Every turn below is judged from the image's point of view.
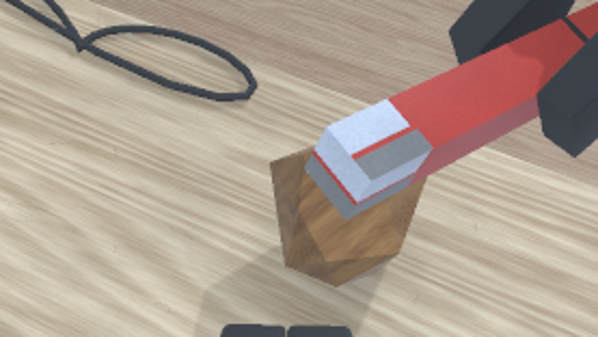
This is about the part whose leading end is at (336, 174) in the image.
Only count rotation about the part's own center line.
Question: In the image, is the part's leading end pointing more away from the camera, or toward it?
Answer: toward
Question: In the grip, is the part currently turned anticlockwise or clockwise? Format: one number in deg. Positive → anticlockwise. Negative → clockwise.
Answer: -13
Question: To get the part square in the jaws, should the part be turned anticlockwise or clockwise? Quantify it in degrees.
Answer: 13° anticlockwise
